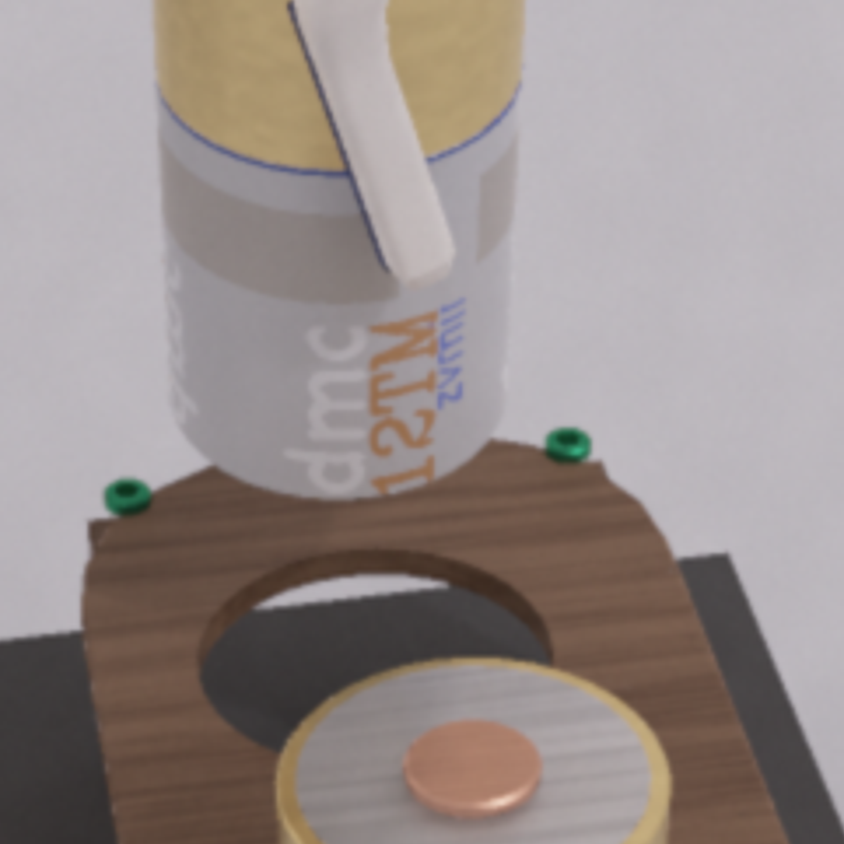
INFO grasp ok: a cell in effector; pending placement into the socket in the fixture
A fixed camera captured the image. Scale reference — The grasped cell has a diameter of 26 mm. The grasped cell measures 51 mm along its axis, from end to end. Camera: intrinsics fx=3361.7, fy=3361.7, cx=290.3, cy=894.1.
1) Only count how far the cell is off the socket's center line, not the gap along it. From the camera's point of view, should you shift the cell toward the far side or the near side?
The near side
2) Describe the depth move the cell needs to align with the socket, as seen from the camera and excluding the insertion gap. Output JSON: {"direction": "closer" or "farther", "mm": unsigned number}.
{"direction": "closer", "mm": 8}
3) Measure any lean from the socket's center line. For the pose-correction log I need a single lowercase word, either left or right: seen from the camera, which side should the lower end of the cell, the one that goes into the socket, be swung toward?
right
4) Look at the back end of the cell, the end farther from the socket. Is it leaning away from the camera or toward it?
Toward it
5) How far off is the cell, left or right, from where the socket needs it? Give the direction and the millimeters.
2 mm left
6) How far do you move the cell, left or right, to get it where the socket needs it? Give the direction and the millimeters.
2 mm right
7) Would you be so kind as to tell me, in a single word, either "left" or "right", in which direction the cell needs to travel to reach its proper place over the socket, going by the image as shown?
right
